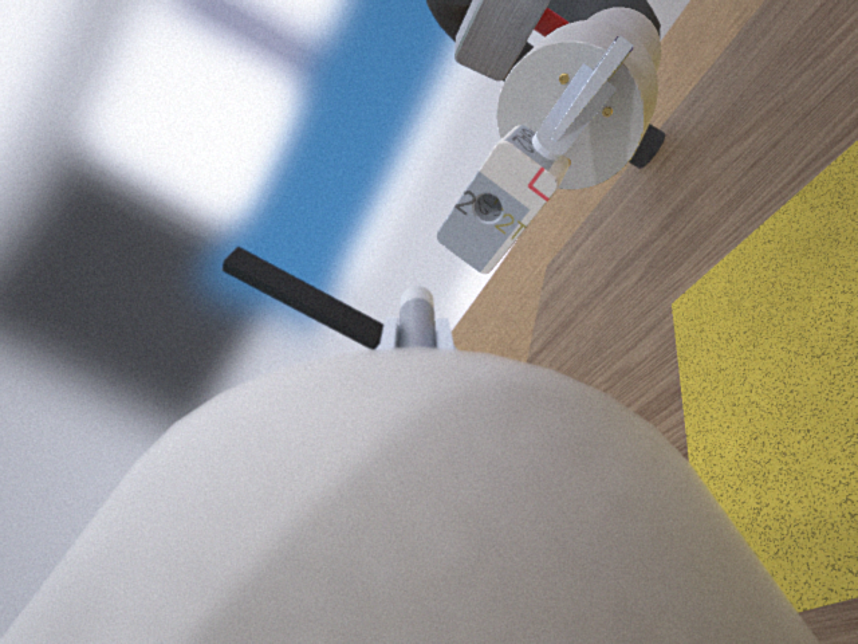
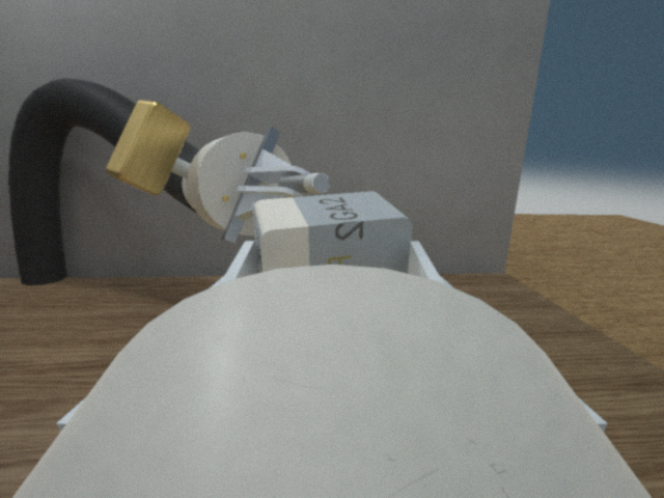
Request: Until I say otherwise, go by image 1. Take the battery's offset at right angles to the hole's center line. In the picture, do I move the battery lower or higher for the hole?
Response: Move it higher in the picture.
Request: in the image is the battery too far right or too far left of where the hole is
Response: too far left
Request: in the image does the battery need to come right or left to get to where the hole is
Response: right
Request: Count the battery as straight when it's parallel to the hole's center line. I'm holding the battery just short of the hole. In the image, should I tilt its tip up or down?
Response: Up
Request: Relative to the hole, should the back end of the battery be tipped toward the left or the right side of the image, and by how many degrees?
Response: Toward the left side, 21 degrees
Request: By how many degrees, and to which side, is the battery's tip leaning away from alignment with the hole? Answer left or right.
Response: 21 degrees, left
